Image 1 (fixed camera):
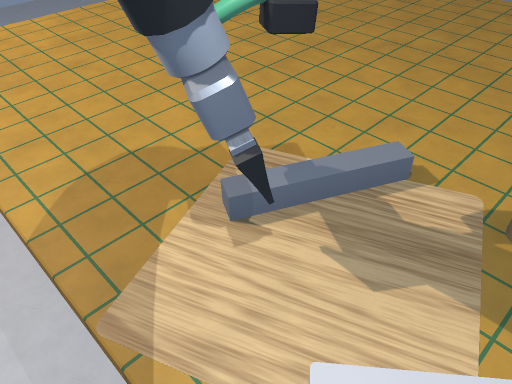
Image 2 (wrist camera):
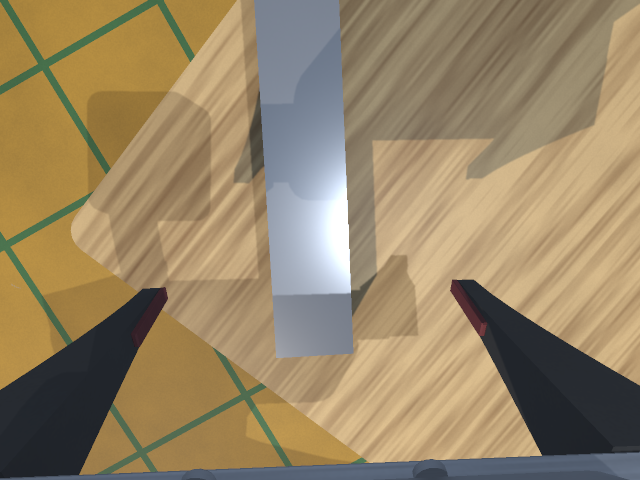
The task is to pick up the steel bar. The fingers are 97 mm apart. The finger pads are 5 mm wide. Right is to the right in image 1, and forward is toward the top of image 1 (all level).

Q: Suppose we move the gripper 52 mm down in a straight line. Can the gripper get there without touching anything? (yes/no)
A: no
